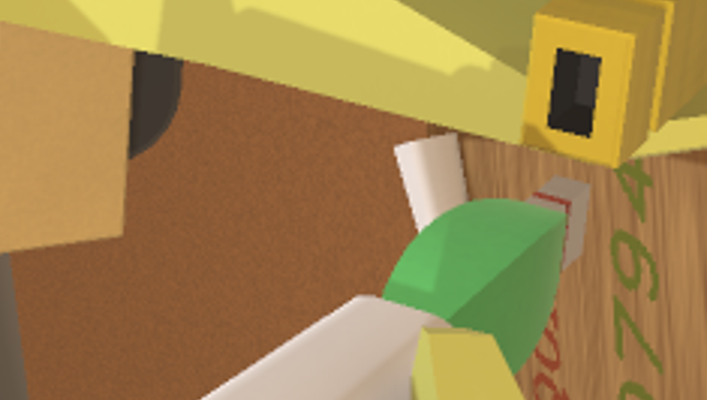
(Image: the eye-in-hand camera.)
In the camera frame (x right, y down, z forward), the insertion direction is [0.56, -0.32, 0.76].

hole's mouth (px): (573, 93)
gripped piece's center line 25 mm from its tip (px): (398, 365)
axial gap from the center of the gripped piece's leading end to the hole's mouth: 3.0 mm
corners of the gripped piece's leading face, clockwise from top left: (557, 173), (592, 183), (582, 252), (548, 242)

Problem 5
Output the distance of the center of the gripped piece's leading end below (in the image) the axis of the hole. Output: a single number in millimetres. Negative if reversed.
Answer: 6.9

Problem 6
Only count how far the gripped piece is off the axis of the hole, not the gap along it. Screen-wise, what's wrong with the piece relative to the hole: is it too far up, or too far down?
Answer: It's too far down on the screen.
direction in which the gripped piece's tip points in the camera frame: [0.58, -0.32, 0.74]

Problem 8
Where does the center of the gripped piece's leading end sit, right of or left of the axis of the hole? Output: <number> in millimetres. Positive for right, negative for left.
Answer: 1.6

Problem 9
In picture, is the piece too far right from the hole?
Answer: Yes
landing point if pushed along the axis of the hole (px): (586, 197)
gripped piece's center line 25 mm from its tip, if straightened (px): (410, 364)
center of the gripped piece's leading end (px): (570, 213)

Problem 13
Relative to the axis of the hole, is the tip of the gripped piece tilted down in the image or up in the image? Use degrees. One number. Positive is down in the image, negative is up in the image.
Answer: -0.6
